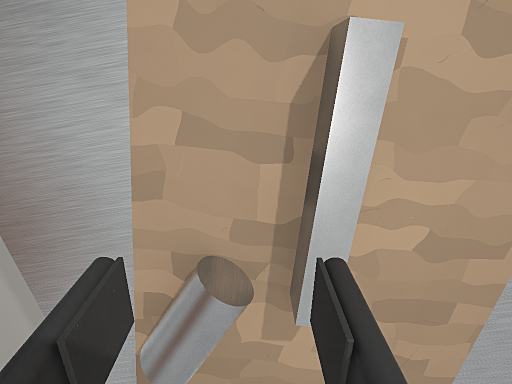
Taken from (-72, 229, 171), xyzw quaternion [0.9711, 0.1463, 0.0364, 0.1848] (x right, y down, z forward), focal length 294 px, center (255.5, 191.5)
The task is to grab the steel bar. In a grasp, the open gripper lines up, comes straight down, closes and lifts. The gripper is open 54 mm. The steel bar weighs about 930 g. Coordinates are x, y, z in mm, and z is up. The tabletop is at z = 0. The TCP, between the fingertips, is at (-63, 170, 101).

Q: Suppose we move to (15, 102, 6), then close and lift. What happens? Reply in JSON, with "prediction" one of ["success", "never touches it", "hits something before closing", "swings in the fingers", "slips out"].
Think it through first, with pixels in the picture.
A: Open fingertips: (277, 298) and (353, 298)
Their height above the table: 6 mm
Way in: clear.
The fingers overlap it by 24 mm from their tips.
Width at the pads: 23 mm
Once gripped, the pads press on it head-on.
Weight: about 930 g
Center of mass: (331, 193), 81 mm horizontally from the middle of where it's gripped
That's more twist than the pads can resist.
Answer: {"prediction": "swings in the fingers"}
